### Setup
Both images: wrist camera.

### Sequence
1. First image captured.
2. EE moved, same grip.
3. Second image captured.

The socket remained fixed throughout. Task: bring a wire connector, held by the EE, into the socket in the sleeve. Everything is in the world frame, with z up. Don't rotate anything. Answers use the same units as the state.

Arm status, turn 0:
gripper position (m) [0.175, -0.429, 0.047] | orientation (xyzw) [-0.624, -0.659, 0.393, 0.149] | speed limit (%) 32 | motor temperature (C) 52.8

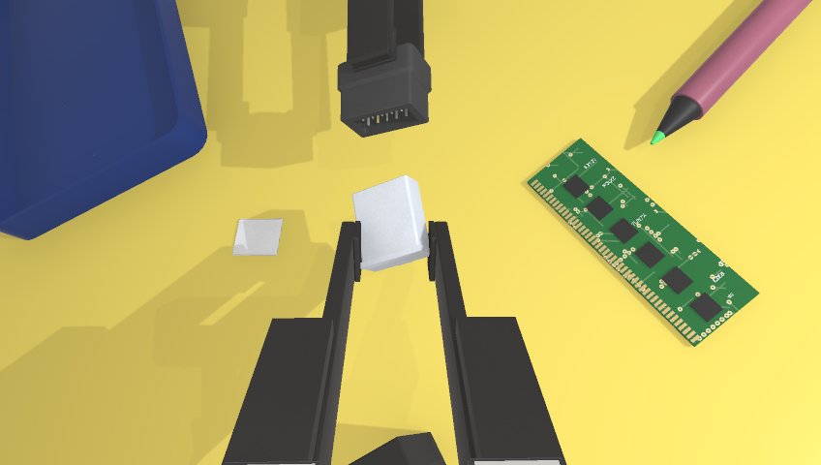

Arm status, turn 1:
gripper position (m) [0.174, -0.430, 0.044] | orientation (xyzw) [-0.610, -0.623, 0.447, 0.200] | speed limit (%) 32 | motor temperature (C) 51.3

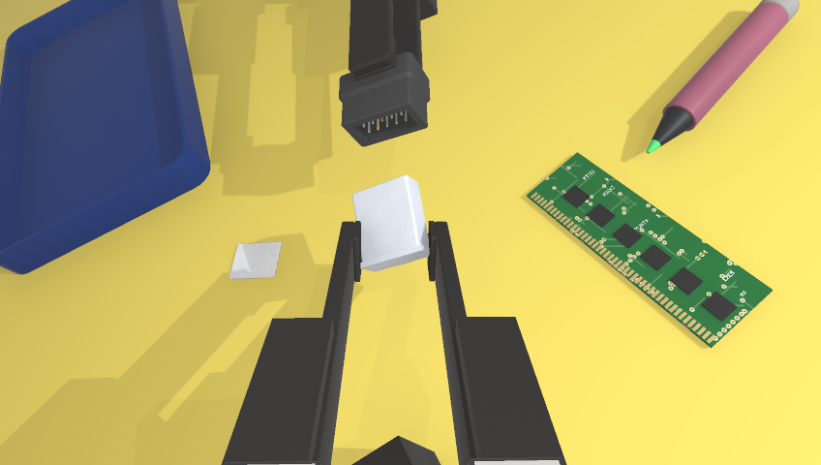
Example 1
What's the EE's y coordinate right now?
-0.430
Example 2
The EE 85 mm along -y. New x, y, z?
[0.174, -0.515, 0.044]
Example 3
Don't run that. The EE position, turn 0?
[0.175, -0.429, 0.047]
